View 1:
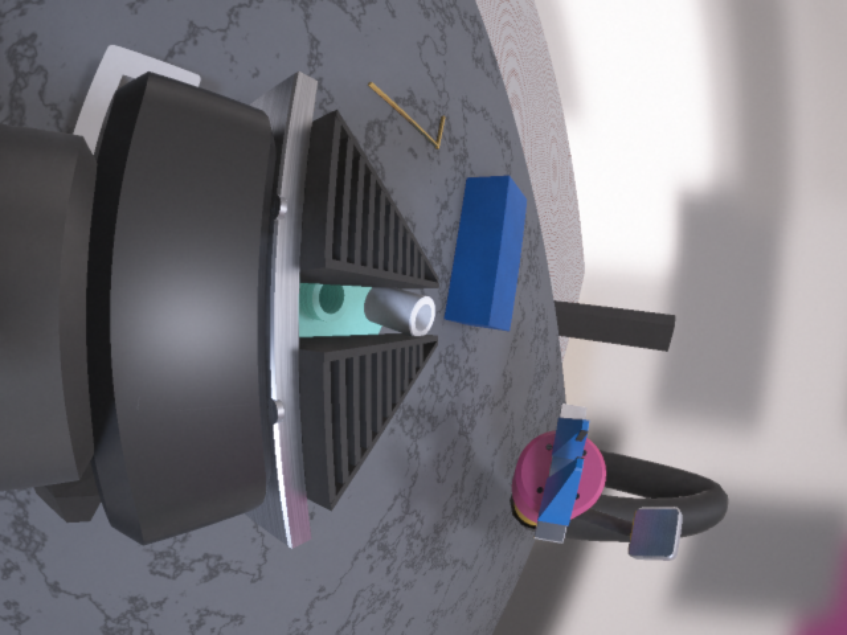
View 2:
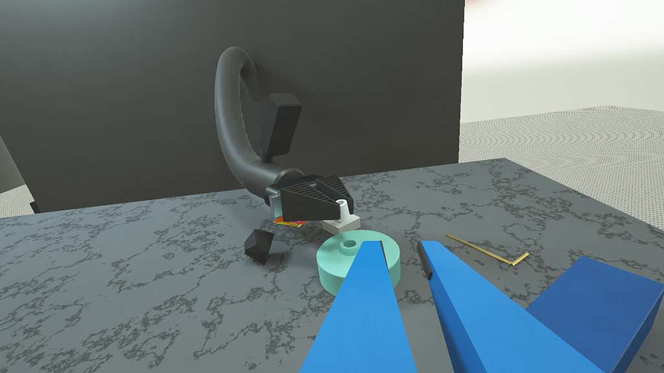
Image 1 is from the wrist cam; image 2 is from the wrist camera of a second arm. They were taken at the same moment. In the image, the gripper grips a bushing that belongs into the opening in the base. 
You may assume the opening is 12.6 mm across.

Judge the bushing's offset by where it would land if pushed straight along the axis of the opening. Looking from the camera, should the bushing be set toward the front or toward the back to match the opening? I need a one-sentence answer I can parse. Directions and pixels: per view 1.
It should be set toward the back.
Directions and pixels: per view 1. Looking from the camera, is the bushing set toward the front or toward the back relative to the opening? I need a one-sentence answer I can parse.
It is set toward the front.
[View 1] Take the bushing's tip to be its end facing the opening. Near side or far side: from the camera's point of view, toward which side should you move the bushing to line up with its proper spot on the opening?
Far side
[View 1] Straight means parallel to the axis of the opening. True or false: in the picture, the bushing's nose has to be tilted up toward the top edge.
False
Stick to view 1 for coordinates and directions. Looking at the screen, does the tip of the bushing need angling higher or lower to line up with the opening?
Lower
